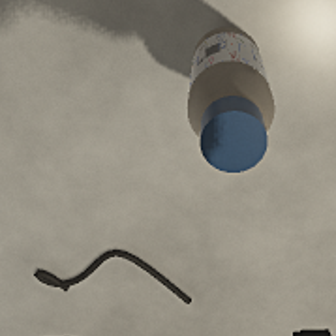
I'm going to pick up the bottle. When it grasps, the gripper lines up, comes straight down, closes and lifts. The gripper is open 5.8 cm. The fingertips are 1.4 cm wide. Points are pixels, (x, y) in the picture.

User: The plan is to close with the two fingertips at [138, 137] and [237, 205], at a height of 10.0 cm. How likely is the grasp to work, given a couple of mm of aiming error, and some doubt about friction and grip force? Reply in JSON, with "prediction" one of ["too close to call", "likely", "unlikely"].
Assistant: {"prediction": "unlikely"}
